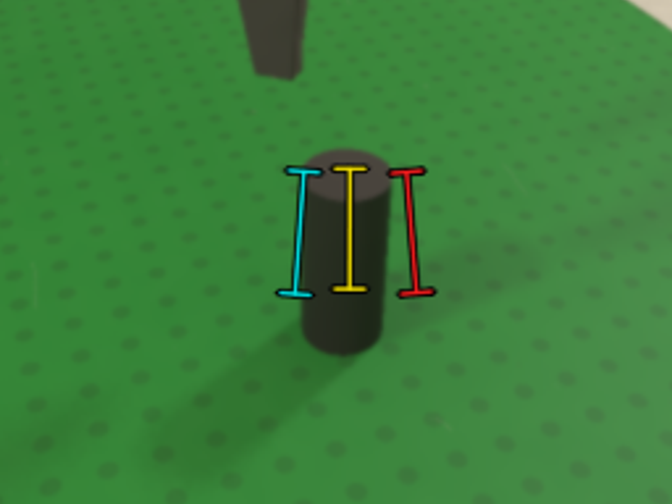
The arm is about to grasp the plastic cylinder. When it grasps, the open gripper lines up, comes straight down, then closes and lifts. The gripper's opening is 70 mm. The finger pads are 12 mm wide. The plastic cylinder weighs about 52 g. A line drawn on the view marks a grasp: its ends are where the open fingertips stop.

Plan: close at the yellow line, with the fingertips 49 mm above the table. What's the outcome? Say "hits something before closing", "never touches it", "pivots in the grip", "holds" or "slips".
holds
